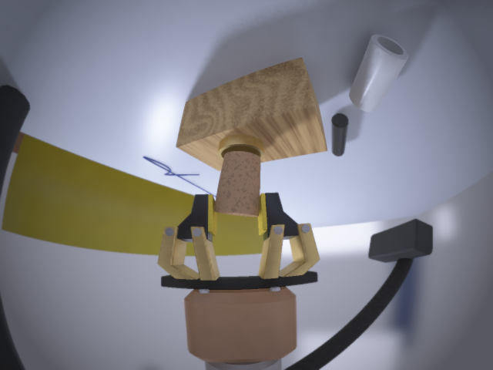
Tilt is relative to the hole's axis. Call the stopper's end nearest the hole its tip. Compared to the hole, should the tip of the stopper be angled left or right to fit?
Left.
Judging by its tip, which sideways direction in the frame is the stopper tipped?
Right
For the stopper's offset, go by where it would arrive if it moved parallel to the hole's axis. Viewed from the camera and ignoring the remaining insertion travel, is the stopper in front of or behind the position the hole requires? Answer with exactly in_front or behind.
in_front
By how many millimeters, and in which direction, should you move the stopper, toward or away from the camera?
2.8 mm away from the camera
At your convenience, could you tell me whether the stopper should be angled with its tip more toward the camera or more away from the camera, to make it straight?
Away
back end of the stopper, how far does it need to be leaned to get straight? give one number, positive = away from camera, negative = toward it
-6°
